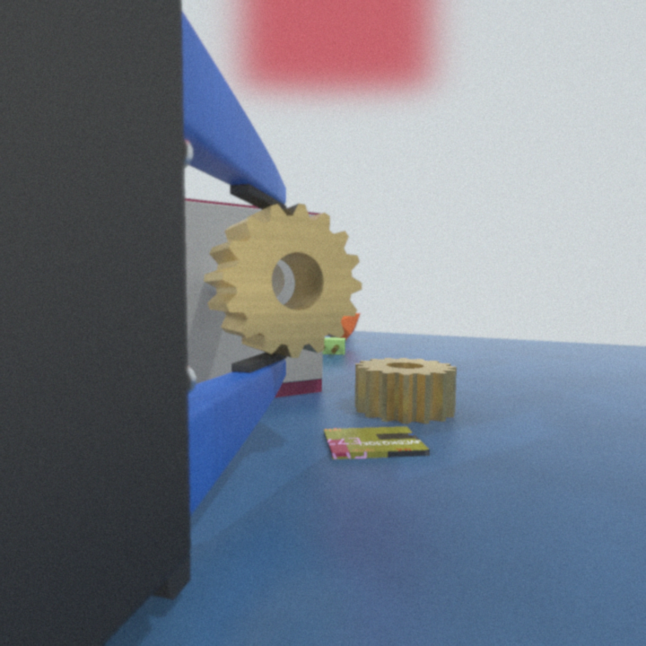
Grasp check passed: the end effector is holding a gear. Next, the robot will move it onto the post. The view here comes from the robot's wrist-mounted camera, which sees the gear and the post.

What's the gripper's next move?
It's lined up and straight, so push it straight on.
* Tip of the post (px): (266, 280)
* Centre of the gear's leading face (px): (271, 282)
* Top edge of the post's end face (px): (264, 259)
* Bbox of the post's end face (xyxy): [246, 259, 284, 300]
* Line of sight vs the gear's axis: 22.7 deg
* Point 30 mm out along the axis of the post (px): (306, 277)
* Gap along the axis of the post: 3 mm
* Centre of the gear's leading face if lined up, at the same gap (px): (269, 279)
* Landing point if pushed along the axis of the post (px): (268, 283)
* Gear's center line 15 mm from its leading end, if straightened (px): (291, 282)
